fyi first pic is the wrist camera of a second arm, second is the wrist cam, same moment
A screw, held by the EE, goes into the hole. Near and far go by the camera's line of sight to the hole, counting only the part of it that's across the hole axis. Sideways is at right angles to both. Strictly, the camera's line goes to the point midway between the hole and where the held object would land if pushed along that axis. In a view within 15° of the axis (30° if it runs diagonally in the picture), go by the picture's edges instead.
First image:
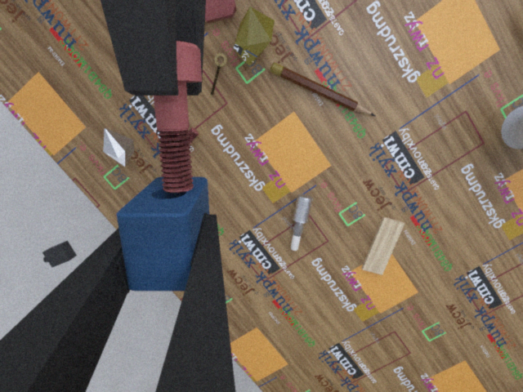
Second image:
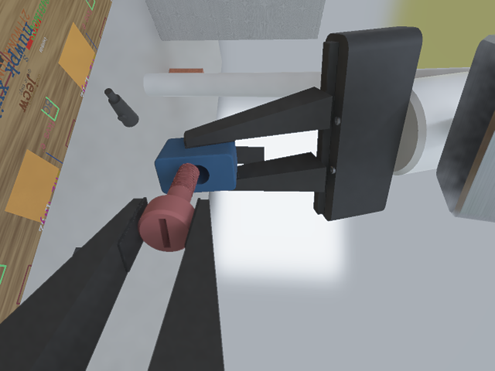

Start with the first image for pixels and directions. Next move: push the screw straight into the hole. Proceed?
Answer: Not yet. Shift the screw 3.6 mm to the left and 4.0 mm nearer to the camera. Then guide it straight in.
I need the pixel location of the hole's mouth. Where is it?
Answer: (169, 193)
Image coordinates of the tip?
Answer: (178, 188)
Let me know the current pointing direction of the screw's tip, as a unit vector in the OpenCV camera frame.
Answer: [-0.01, 0.95, 0.32]
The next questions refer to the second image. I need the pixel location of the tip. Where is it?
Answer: (188, 172)
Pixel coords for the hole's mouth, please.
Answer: (198, 174)
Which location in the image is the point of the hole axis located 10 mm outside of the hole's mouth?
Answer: (195, 184)
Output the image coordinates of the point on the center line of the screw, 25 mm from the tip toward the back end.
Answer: (179, 197)
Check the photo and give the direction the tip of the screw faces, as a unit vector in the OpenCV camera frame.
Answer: [0.02, -0.53, 0.85]
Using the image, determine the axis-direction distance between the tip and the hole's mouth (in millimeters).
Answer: 0.2
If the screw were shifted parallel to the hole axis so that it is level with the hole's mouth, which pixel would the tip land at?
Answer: (188, 171)
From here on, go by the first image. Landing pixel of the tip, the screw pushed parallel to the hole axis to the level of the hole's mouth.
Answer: (178, 189)
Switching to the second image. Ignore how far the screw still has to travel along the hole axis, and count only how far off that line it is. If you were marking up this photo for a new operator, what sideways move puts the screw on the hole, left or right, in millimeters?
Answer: Right, 5.4 mm
